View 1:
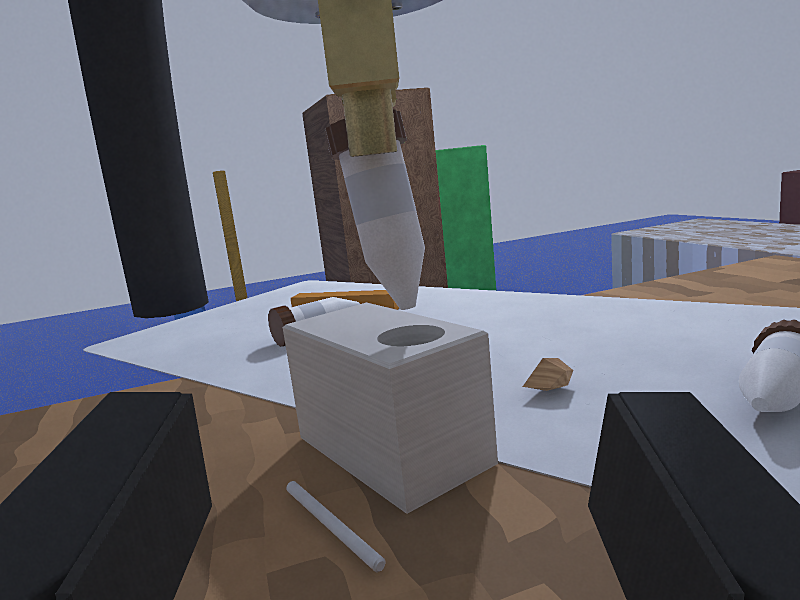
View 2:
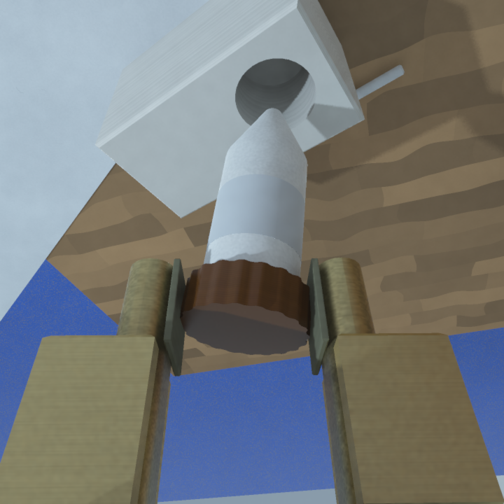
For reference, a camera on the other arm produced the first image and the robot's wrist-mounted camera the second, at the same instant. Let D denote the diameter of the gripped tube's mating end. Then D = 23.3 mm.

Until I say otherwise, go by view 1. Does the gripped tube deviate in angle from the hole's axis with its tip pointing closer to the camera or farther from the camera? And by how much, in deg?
closer, 7°
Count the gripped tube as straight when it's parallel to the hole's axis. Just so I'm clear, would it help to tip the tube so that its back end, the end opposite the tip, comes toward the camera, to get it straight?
Yes
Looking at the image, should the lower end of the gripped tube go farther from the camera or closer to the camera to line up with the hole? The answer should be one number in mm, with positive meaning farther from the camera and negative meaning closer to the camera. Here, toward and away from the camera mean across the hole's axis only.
-1
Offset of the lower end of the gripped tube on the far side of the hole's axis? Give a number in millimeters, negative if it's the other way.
1
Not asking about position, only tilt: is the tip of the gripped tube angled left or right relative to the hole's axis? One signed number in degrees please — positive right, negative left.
8
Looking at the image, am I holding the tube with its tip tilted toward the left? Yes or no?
No
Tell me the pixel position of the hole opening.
[410, 335]
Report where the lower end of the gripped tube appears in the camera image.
[408, 308]
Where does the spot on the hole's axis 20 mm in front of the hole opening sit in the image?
[405, 284]
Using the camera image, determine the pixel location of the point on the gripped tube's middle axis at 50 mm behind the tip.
[376, 179]
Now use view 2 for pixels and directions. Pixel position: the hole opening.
[275, 98]
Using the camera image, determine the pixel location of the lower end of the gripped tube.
[272, 115]
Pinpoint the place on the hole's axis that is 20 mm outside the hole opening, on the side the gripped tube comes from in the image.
[278, 134]
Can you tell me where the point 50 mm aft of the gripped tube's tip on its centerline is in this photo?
[254, 251]
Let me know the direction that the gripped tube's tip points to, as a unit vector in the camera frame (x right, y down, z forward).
[0.12, -0.84, 0.53]
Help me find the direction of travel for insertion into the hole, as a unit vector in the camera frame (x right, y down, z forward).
[-0.01, -0.77, 0.64]
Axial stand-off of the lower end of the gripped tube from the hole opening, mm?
10 mm
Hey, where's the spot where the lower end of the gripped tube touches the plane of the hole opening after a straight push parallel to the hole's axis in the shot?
[271, 97]
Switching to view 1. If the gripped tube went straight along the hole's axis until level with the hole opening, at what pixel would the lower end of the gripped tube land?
[411, 333]
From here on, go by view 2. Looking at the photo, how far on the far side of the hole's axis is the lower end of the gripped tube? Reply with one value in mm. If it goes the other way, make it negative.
0
